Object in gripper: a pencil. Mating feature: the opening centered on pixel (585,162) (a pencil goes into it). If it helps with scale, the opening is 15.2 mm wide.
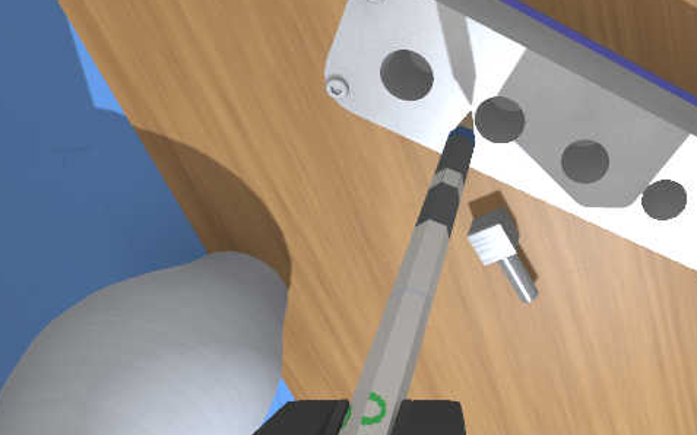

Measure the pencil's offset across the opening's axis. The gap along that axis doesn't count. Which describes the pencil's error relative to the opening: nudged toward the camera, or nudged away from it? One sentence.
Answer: It's nudged toward the camera.

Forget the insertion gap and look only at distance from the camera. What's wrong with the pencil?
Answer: Too close to the camera.

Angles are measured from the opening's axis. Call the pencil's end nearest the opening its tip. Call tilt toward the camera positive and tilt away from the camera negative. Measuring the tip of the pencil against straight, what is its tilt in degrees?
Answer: +6°

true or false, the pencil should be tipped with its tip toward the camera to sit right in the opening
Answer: false
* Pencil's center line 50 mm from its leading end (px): (440, 207)
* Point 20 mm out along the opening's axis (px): (586, 190)
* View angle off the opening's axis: 24°
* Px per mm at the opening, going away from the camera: 2.9
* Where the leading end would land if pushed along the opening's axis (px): (472, 109)
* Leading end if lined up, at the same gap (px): (585, 164)
